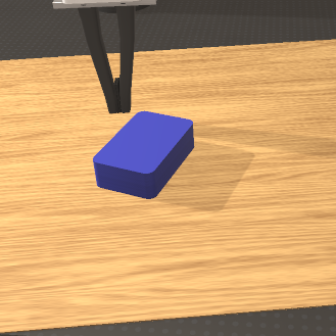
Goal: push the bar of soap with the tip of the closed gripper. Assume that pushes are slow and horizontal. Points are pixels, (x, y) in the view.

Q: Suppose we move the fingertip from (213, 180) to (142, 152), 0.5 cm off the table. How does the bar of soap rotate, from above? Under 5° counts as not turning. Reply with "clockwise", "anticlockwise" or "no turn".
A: anticlockwise
